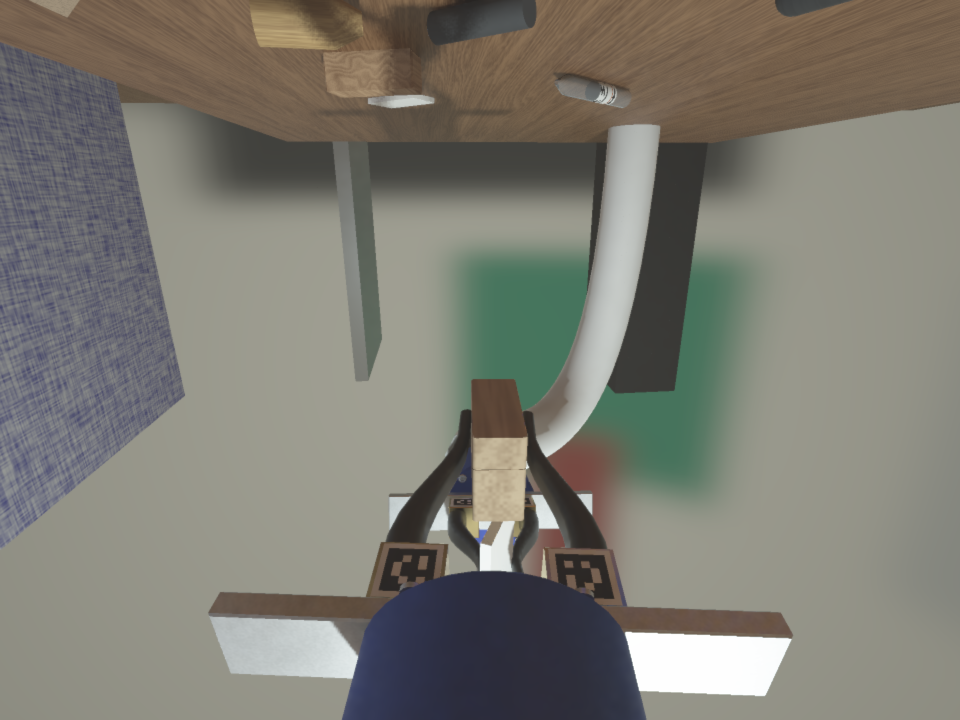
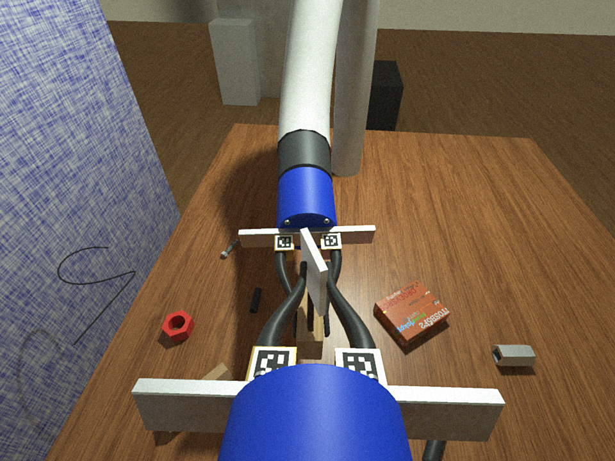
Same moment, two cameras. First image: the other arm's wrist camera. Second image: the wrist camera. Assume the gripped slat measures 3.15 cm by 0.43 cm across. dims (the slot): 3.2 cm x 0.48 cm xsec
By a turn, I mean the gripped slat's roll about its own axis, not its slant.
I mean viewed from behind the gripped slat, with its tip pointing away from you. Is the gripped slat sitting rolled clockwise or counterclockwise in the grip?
counterclockwise

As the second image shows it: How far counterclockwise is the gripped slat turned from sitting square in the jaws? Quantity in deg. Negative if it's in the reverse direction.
22
